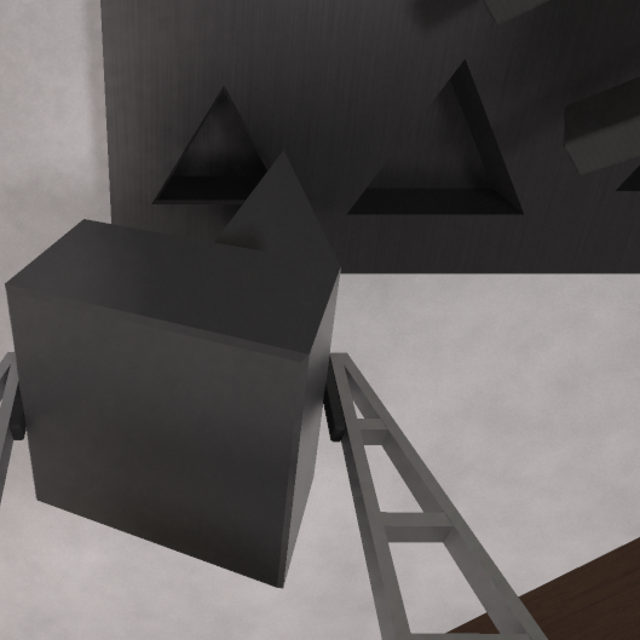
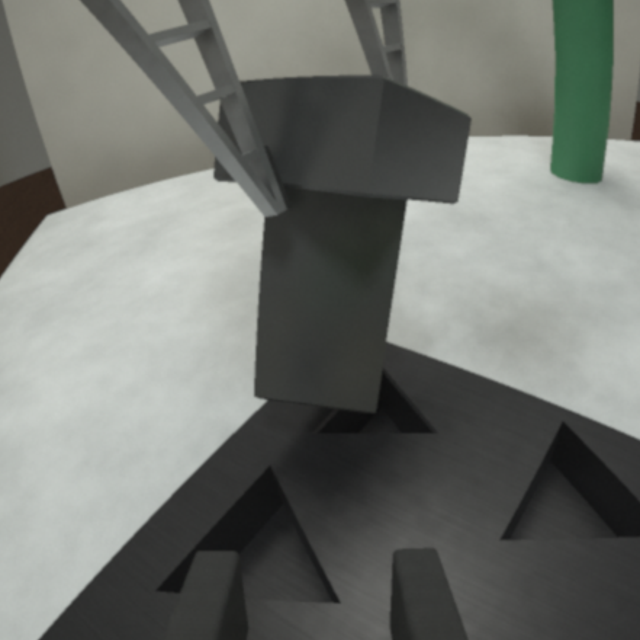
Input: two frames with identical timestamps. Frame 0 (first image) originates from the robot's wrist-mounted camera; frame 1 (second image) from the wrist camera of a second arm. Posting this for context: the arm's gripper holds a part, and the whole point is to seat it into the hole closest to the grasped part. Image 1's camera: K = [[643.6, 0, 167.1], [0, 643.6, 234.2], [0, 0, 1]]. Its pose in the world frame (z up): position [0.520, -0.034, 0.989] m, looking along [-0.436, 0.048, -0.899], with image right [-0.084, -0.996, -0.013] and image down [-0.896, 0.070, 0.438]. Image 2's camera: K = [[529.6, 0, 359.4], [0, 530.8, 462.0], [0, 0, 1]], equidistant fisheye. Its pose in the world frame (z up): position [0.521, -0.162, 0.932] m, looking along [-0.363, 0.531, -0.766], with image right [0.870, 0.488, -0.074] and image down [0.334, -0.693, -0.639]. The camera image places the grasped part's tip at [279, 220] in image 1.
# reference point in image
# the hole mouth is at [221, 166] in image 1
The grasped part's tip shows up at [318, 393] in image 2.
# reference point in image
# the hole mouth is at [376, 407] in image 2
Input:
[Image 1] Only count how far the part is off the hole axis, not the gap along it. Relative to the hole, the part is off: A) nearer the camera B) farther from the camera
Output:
B

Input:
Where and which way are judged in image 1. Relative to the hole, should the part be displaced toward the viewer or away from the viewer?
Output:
Toward the viewer

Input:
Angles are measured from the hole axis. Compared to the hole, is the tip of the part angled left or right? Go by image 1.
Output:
Right.

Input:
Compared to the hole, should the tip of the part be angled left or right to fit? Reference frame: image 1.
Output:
Left.

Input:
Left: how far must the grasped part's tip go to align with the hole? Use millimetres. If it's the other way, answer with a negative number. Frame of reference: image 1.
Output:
+13

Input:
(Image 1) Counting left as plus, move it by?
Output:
13 mm

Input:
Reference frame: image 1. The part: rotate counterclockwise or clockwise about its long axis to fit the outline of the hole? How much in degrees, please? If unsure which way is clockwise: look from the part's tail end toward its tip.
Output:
0°
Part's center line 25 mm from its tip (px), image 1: [256, 258]
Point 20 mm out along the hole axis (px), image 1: [225, 190]
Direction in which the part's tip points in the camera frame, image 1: [0.39, -0.42, 0.82]
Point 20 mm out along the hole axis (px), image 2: [373, 365]
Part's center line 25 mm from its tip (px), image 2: [325, 322]
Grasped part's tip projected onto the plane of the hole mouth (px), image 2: [323, 425]
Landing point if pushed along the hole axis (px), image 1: [272, 200]
